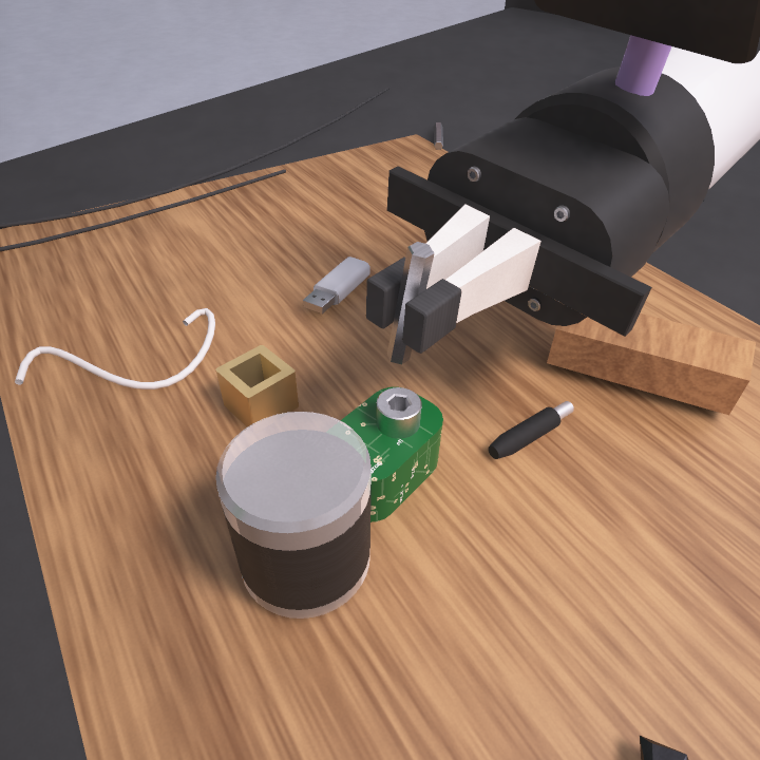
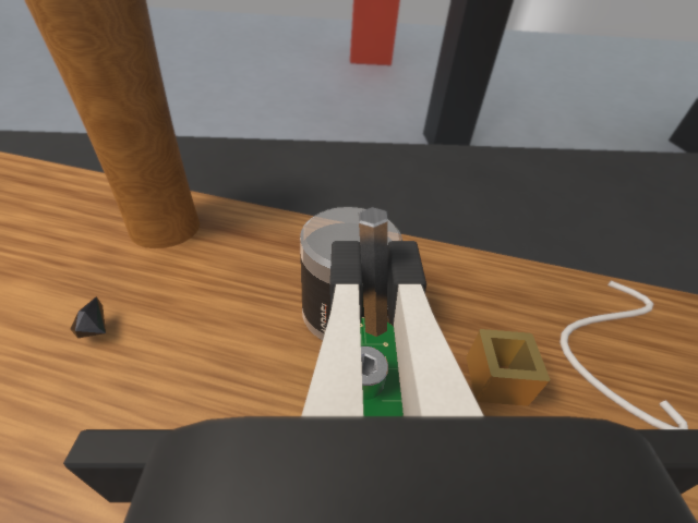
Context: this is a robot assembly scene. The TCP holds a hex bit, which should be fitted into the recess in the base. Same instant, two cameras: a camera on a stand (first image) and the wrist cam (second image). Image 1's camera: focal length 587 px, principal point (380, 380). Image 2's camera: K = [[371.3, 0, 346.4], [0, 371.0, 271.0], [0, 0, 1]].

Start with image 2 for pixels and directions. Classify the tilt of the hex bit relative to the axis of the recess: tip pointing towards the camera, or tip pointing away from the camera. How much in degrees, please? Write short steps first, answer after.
Tip at (376, 327)
30 mm back along its center line: (373, 256)
If it were straight, that would be at (389, 254)
The difference has a component of 3.4 px towards the camera
At about 2.53 px/mm, that's 3.4 / 2.53 = 1.3 mm
Its back end leans asin(1.3 / 30) = 2° that way, so its tip points away from the camera
=> Away, 2°
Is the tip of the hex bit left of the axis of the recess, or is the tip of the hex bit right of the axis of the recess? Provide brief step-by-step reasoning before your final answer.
Tip at (376, 327), recess at (365, 364)
Gap along the axis ≈ 20.2 mm
Pushed straight in, it lands at (369, 363)
Its miss has a component of 3.1 px right
Scale that way ≈ 2.89 px/mm
Offset = 3.1 / 2.89 = 1.1 mm
=> Right
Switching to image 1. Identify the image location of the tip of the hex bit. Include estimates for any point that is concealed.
(398, 357)
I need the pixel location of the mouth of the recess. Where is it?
(399, 402)
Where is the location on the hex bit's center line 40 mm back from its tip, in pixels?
(419, 256)
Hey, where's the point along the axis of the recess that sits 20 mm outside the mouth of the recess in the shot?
(401, 359)
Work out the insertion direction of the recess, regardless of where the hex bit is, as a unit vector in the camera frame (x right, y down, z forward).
[-0.02, 0.73, 0.68]
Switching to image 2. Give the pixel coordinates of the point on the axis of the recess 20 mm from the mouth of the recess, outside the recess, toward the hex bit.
(372, 328)
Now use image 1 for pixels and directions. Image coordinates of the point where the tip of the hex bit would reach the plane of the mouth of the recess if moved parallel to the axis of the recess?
(395, 401)
